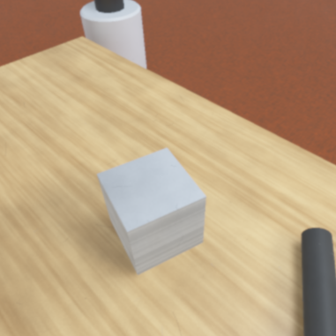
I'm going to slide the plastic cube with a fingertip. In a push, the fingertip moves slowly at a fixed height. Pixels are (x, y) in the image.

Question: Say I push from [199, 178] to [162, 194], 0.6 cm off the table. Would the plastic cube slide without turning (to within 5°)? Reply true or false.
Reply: false
